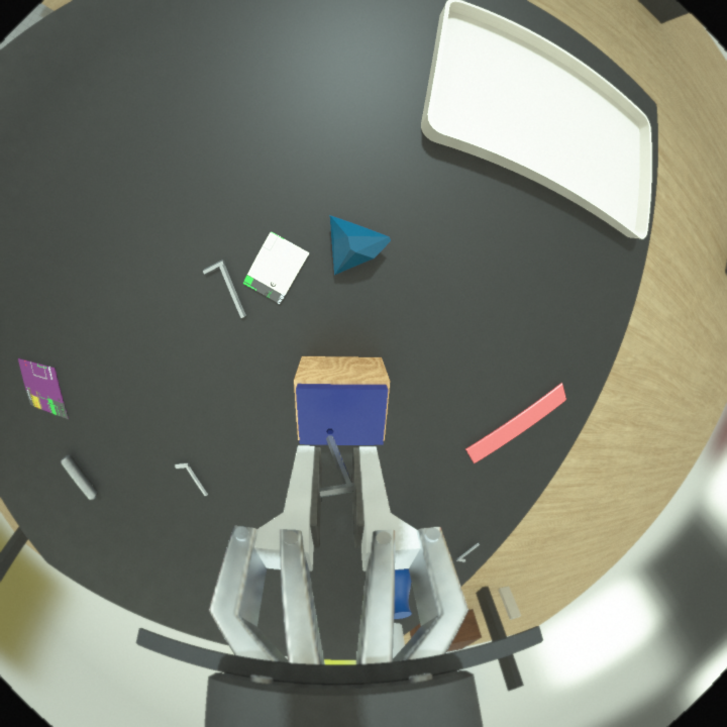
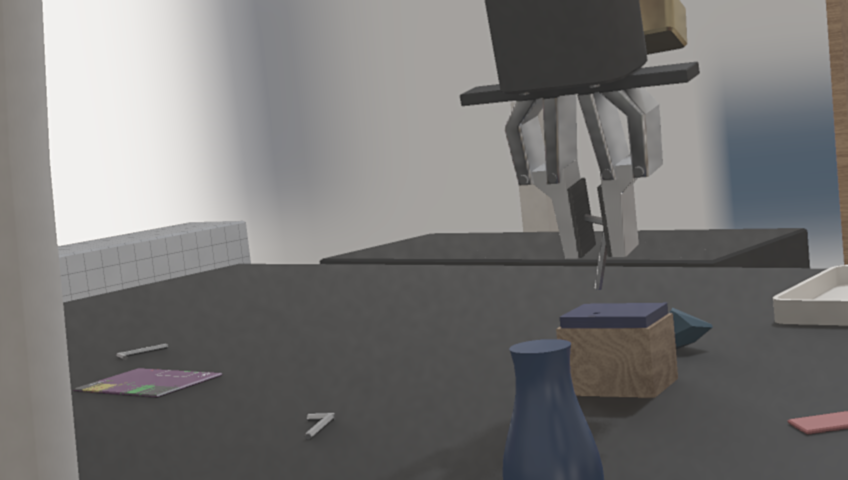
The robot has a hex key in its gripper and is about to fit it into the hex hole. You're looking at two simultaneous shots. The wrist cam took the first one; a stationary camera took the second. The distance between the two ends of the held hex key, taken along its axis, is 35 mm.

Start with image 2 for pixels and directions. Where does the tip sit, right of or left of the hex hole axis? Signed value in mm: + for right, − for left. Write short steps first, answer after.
Tip at (598, 289), hex hole at (596, 313)
Gap along the axis ≈ 11.0 mm
Pushed straight in, it lands at (600, 311)
Its miss has a component of 3.5 px right
Scale that way ≈ 2.1 px/mm
Offset = 3.5 / 2.1 = 1.7 mm
So: 1.7

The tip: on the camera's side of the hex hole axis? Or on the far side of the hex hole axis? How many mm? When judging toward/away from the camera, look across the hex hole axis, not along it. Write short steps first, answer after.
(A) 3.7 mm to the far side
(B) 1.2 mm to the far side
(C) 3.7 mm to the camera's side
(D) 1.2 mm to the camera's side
Image 2: tip at (598, 289), hex hole at (596, 313)
Image 1: tip at (329, 438), hex hole at (330, 431)
Let g be the gap along the axis, d the offset away from image 2's camera, and s the offset to the right in image 2
s ≈ 1.7 mm
In image 2 it looks 11.5 mm out along the axis: 0.98 g + 0.18 d = 11.5
In image 1 it looks 3.1 mm out along the axis: 0.58 g - 0.74 d - 0.34 s = 3.1
Solving: g = 11.1 mm, d = 3.7 mm
So: A

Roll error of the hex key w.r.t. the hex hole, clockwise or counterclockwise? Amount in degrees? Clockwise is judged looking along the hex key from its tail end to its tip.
Hard to tell from this view: probably between 21 degrees clockwise and 17 degrees counterclockwise. A closer look or another angle would help.

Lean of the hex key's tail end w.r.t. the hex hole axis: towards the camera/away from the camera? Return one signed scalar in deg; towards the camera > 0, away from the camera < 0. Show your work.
If it were straight, the hex key would be seen about 81° from end-on
It's seen about 75° from end-on
Its tail end leans 81 - 75 = 6° towards the camera, so its tip points away from the camera
So: 6

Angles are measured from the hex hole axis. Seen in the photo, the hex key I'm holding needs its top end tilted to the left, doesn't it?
Yes

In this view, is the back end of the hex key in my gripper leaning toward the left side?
No
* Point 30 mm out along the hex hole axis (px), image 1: (328, 472)
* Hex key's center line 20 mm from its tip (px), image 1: (340, 466)
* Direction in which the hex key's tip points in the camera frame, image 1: [-0.30, -0.36, 0.88]
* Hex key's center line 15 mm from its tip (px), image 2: (602, 258)
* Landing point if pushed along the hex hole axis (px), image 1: (330, 425)
